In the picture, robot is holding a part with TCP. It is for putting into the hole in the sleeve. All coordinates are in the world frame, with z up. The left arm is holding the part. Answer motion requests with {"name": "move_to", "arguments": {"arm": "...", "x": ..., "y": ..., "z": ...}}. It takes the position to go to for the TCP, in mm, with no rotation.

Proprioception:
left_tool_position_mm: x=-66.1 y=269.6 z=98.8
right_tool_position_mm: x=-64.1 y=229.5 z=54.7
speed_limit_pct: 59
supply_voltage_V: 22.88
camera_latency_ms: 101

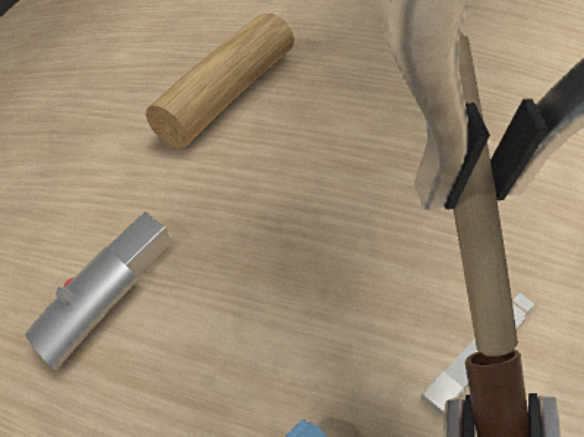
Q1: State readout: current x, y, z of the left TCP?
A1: x=-66.1 y=269.6 z=98.8
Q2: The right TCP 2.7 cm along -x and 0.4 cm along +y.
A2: {"name": "move_to", "arguments": {"arm": "right", "x": -91.1, "y": 233.5, "z": 54.7}}
